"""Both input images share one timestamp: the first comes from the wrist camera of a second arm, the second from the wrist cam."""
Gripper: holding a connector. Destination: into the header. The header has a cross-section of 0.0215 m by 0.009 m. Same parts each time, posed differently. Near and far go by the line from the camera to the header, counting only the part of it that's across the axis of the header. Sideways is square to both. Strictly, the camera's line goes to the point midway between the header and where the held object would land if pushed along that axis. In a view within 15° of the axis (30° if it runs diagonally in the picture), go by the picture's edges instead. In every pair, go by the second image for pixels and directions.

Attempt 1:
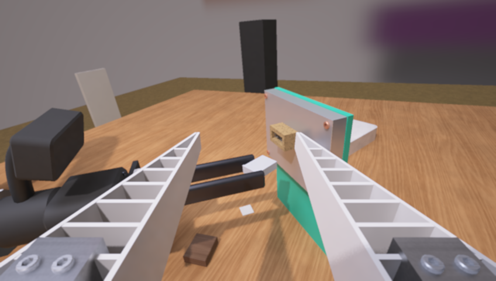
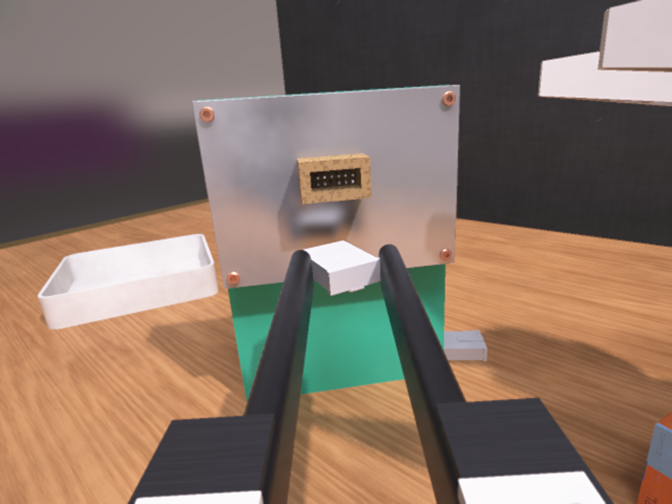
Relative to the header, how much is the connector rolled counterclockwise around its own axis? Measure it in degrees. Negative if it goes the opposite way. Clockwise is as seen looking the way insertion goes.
0
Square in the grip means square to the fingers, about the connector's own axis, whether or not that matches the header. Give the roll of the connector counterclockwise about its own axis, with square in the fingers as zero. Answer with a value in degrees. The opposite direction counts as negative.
0
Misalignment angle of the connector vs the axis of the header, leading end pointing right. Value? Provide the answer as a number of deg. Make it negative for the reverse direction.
-19
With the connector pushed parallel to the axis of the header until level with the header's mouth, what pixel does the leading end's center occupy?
(321, 251)

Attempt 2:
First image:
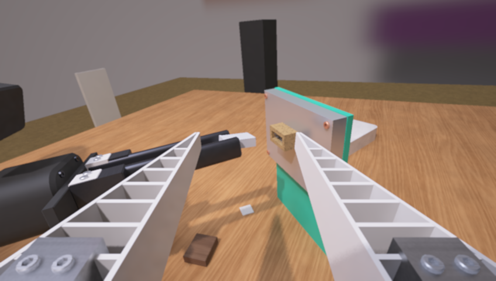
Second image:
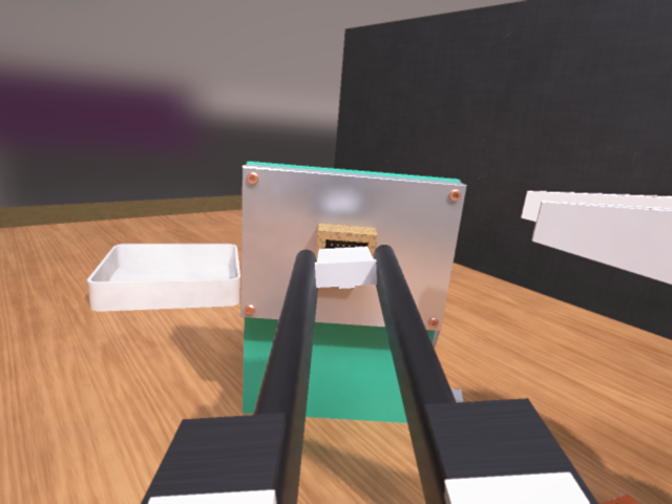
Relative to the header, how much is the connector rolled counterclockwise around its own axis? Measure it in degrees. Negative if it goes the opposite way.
+8
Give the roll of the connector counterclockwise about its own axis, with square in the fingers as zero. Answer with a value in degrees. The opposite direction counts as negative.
-1
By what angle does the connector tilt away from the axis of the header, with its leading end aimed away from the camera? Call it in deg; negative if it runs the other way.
+6
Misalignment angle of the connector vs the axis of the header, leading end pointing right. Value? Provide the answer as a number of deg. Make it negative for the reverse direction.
-1
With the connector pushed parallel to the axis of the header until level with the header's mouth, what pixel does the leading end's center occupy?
(342, 240)

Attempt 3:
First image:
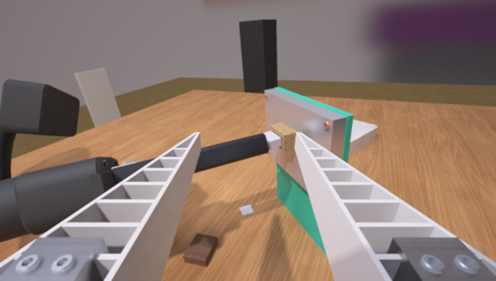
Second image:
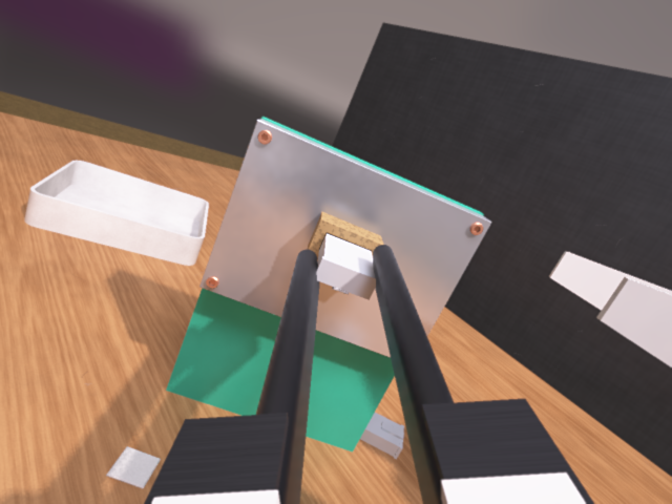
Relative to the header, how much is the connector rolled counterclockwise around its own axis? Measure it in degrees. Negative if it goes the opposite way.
0
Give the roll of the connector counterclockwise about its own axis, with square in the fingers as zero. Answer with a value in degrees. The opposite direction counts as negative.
-27
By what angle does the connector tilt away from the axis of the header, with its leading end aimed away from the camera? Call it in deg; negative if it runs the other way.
-2
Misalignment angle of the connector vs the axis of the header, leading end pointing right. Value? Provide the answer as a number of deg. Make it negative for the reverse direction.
+1
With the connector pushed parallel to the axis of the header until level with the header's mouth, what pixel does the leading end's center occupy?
(345, 250)

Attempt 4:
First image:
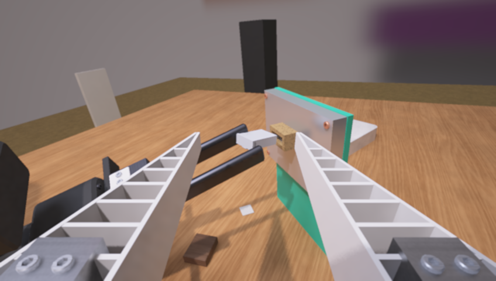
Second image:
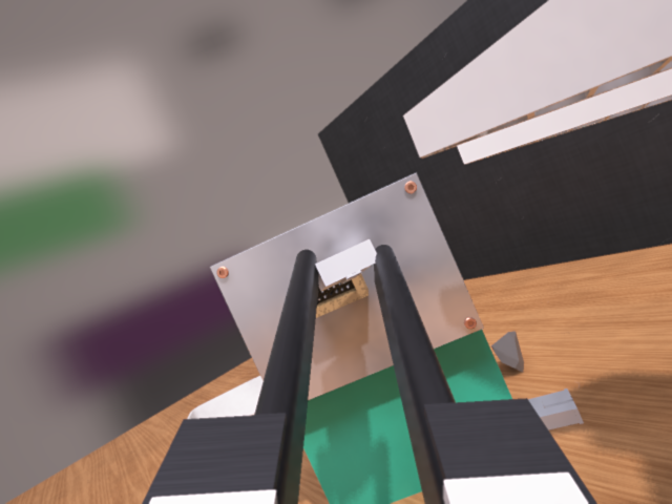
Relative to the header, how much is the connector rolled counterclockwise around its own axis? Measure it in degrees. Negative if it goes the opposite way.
+1
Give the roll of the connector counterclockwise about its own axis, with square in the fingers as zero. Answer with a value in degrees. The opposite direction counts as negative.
+22
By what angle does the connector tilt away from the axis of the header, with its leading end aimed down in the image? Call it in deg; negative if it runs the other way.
+15
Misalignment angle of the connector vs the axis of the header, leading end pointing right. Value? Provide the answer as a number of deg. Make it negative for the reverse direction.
-11
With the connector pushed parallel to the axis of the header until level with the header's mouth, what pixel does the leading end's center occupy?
(340, 268)
